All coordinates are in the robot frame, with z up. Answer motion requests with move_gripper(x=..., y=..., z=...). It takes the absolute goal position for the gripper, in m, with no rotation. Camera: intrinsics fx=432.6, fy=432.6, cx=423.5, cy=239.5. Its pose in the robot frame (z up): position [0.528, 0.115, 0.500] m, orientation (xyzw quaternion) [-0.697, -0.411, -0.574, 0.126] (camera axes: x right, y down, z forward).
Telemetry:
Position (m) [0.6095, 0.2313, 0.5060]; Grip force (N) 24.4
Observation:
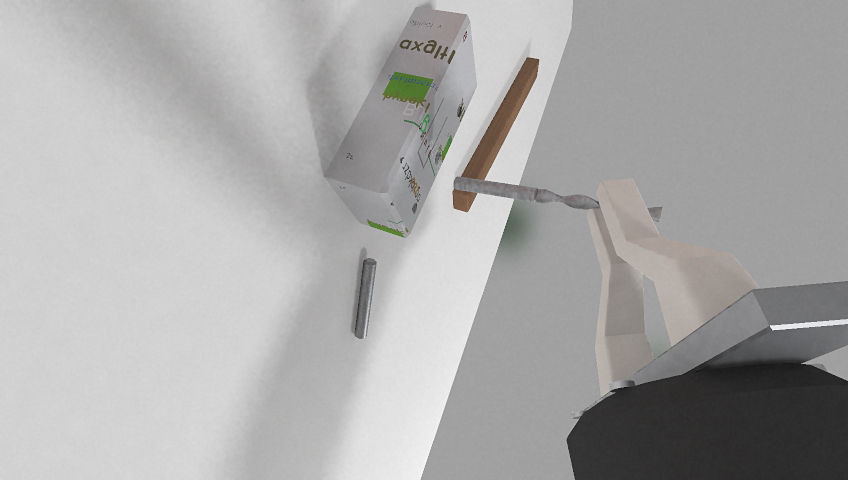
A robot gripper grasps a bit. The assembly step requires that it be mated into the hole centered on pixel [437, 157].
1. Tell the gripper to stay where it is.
move_gripper(x=0.6095, y=0.2313, z=0.5060)
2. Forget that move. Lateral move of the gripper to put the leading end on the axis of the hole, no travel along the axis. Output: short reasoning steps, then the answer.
Now at [0.6095, 0.2313, 0.5060]
Move by [-0.0031, 0.0073, 0.0000]
x: 0.6095 - 0.0031 = 0.6064
y: 0.2313 + 0.0073 = 0.2386
z: 0.5060 + 0.0000 = 0.5060
Answer: move_gripper(x=0.6064, y=0.2386, z=0.5060)
